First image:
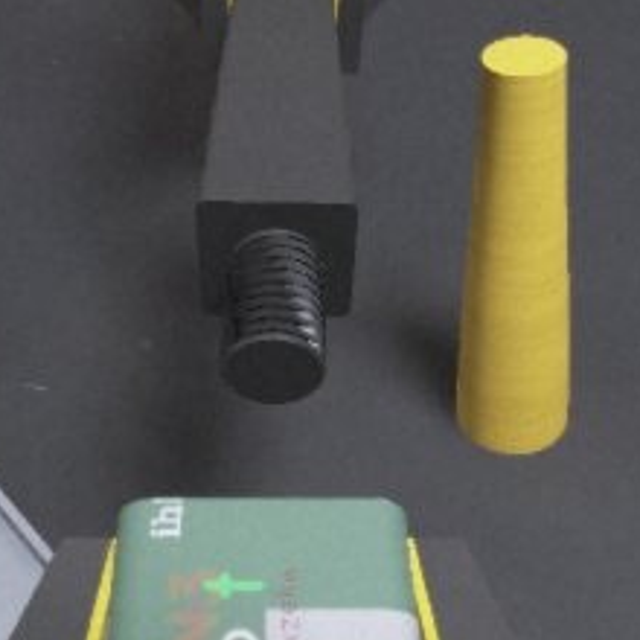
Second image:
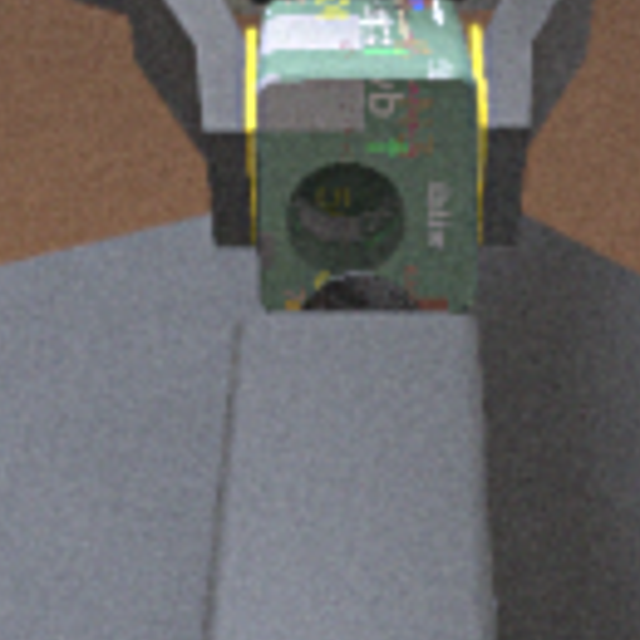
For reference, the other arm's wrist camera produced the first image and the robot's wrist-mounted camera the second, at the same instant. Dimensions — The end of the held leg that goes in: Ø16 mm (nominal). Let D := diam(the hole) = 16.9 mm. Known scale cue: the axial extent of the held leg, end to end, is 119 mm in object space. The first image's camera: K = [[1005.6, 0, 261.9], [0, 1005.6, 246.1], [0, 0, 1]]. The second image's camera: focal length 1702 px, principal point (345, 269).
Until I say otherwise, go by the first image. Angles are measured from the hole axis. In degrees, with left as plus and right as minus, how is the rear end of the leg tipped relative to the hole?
-2°

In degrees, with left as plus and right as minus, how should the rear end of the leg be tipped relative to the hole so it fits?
+2°

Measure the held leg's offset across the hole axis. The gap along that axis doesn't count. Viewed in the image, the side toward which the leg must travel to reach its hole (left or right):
Right

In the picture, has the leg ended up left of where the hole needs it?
Yes

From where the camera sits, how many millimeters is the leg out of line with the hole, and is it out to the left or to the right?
1.4 mm, to the left
